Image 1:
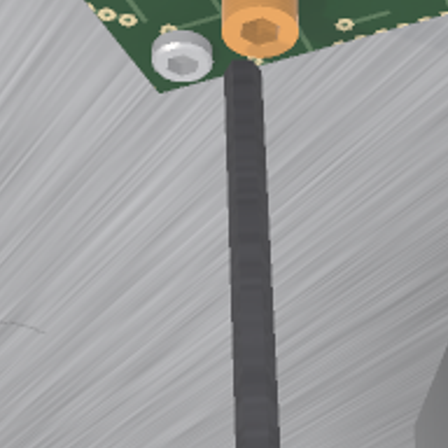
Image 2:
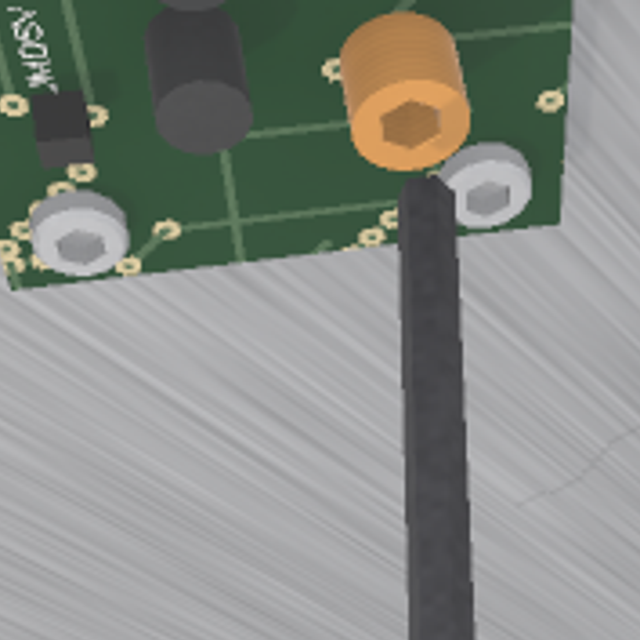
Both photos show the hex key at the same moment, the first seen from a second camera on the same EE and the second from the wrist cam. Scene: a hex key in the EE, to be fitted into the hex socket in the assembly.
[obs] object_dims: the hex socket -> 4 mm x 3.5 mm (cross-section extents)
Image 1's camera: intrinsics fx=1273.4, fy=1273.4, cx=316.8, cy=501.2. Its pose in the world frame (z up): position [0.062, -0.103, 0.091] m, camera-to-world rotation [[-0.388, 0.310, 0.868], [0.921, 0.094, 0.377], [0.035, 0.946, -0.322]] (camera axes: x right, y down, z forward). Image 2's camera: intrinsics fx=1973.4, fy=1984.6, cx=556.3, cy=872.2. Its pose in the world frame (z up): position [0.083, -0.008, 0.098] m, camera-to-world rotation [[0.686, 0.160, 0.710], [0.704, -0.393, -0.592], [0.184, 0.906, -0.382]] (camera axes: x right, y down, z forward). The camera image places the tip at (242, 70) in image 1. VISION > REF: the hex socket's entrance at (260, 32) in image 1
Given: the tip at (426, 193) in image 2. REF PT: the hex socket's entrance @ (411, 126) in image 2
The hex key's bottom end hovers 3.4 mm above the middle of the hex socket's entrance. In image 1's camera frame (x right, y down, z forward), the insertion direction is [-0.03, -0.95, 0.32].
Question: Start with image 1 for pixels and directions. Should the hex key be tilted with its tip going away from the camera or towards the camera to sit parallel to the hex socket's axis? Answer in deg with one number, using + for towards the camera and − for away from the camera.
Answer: +9
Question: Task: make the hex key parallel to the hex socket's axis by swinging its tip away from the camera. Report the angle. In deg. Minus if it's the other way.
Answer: -9
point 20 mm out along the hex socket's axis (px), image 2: (466, 397)
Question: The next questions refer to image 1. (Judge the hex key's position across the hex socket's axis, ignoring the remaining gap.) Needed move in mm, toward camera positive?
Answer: 1.1 mm
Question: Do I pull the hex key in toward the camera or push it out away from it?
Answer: Pull it in toward the camera, 1.1 mm.
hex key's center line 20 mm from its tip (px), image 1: (249, 238)
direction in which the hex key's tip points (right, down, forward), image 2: [-0.06, -0.89, 0.46]
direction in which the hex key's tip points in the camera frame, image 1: [-0.06, -0.89, 0.46]
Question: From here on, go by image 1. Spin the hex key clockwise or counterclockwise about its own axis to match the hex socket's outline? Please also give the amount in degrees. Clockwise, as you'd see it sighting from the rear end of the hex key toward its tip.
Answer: 21° counterclockwise
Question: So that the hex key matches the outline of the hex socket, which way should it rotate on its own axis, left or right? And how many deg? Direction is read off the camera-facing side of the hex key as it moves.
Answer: 21° left
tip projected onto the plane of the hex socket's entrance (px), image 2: (417, 150)
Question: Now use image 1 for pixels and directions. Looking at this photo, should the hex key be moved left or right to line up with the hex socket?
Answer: It should be moved right.
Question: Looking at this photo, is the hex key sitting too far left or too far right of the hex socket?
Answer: It's sitting too far left.
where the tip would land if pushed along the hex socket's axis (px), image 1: (242, 40)
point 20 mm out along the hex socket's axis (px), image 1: (264, 217)
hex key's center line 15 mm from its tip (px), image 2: (433, 386)
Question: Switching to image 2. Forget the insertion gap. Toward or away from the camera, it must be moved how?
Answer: Toward the camera
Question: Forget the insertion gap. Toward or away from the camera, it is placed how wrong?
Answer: Too far away from the camera
